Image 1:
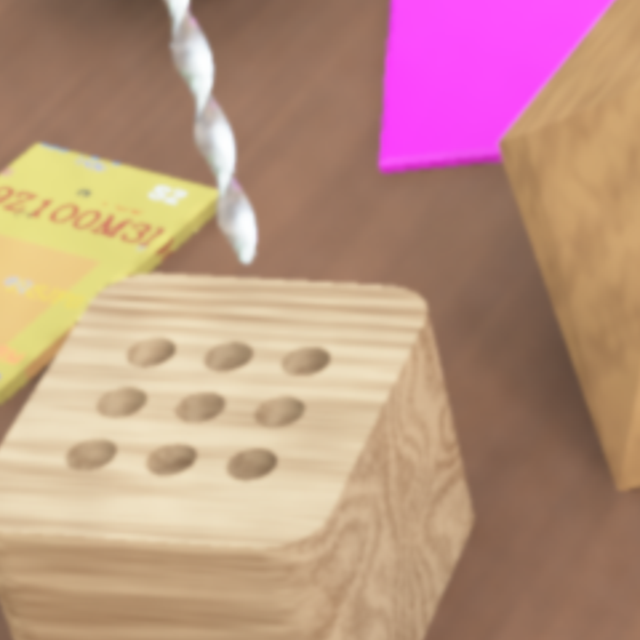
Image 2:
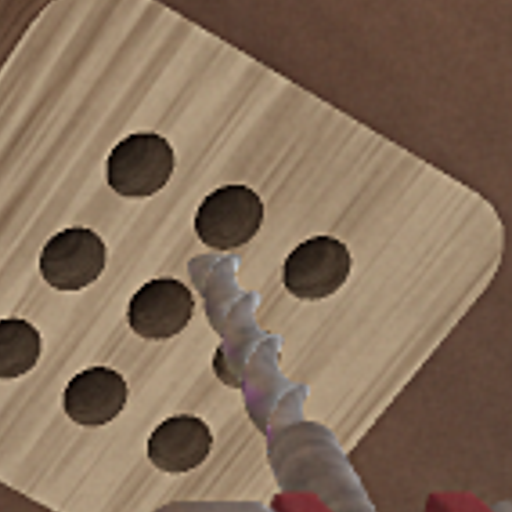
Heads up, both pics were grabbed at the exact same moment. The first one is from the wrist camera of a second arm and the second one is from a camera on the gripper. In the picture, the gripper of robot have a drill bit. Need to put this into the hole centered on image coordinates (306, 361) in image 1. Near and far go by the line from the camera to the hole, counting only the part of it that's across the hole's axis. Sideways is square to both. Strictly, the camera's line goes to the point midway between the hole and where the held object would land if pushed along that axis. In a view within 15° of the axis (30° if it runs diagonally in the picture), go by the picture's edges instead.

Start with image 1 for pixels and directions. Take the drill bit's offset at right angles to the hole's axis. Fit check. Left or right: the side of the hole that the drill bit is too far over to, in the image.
Left
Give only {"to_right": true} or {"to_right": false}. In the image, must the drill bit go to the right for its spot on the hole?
{"to_right": true}
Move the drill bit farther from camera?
Yes
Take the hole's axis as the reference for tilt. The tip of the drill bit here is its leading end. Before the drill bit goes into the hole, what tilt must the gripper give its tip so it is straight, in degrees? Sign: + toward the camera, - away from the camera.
-9°
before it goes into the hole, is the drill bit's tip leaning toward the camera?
yes
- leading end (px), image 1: (245, 255)
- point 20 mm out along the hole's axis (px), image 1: (263, 194)
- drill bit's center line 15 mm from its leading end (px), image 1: (206, 111)
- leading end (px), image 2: (213, 263)
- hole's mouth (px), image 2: (139, 165)
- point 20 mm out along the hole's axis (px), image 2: (225, 241)
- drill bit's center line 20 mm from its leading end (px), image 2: (260, 361)
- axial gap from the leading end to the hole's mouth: 15 mm
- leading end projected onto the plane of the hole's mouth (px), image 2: (152, 206)
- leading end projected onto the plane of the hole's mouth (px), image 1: (277, 376)
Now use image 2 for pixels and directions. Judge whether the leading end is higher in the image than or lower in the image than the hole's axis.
lower
